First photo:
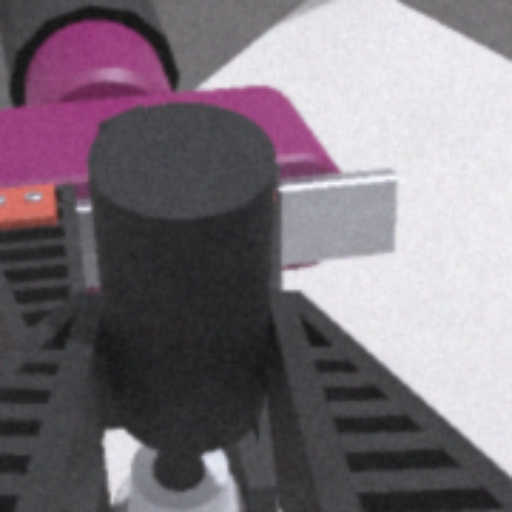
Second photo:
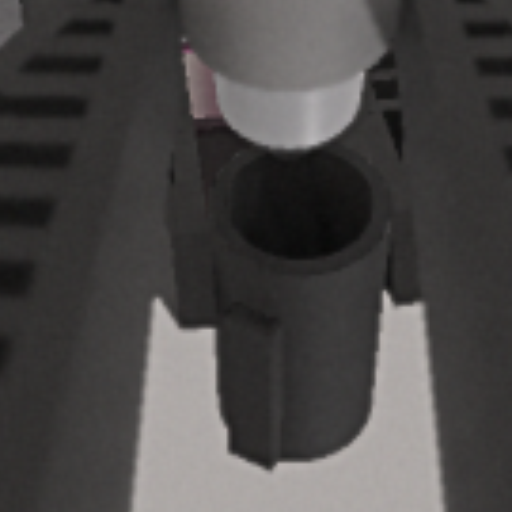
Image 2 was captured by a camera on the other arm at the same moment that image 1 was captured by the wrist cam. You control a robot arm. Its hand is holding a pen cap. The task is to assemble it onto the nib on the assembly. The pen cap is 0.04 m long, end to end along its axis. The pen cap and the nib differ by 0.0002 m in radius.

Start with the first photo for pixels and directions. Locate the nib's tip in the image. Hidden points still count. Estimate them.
[178, 440]
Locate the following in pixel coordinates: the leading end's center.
[188, 395]
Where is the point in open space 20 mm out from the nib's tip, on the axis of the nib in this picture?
[176, 348]
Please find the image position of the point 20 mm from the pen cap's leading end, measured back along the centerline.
[185, 287]
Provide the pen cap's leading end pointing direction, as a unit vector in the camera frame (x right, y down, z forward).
[0.02, 0.76, 0.65]
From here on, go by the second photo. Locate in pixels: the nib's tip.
[288, 141]
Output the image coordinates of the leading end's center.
[300, 201]
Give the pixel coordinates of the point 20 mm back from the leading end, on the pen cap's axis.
[297, 309]
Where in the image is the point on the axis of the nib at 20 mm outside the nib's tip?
[288, 255]
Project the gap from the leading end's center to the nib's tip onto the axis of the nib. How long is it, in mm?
11.5 mm
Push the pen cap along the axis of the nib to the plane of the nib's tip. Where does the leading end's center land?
[300, 133]
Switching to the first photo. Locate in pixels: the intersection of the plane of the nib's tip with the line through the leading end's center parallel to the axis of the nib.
[188, 446]
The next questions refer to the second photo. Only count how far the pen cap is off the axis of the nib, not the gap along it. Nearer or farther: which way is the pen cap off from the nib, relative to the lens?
Farther
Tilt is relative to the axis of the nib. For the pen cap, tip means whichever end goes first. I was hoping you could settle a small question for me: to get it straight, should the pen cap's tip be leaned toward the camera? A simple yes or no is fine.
Yes
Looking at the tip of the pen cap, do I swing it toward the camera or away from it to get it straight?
Toward
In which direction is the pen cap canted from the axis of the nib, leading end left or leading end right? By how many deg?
0°
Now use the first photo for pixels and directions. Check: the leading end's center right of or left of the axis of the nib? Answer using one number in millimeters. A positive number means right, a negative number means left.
1.4
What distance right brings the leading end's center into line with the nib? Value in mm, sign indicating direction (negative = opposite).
-1.4
